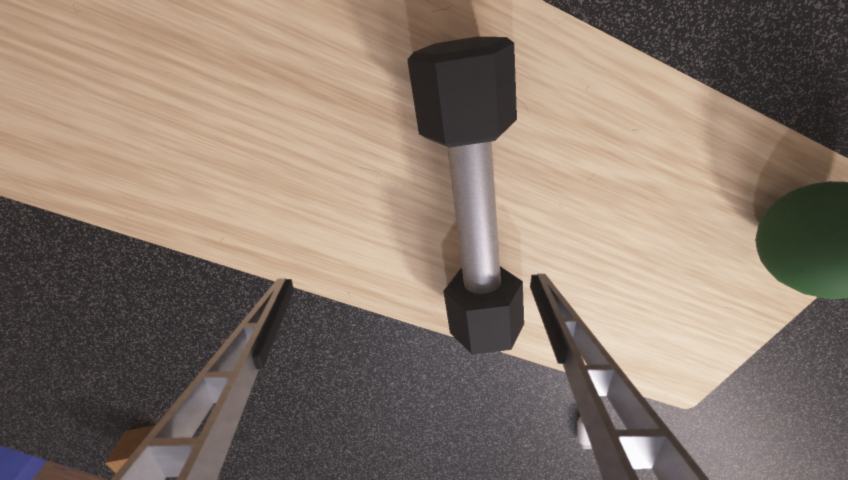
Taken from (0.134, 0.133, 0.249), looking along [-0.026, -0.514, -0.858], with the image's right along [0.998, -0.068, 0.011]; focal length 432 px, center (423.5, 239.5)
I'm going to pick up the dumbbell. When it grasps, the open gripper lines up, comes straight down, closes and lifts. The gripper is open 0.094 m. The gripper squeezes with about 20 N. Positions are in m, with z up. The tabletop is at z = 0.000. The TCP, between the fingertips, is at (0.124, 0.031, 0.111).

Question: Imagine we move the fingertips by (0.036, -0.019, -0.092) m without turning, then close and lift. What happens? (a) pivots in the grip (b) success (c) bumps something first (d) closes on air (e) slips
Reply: b

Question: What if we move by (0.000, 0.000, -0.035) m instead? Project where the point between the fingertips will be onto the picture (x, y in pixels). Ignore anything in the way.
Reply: (412, 237)

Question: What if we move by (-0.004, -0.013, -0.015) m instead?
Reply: (405, 286)
